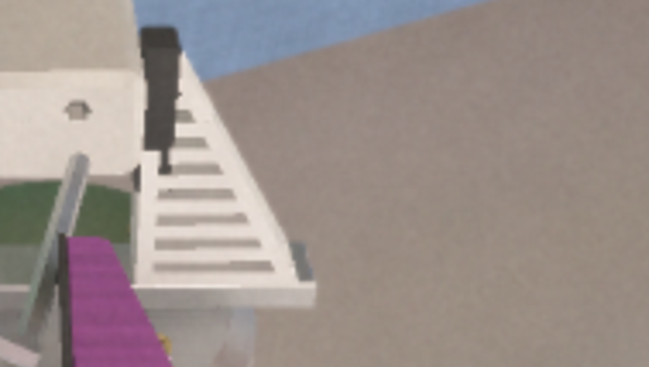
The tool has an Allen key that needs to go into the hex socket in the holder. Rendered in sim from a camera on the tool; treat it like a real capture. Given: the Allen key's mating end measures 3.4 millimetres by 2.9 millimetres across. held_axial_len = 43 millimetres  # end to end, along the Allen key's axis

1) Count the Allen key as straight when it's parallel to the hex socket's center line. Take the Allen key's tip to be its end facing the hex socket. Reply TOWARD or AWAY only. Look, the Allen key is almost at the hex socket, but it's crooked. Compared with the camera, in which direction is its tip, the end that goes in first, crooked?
AWAY

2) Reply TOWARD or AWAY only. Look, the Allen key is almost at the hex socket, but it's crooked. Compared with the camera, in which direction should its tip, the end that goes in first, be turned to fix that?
TOWARD

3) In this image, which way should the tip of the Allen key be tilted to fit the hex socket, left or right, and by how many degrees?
Left, 11 degrees

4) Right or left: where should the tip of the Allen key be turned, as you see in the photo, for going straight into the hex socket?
left
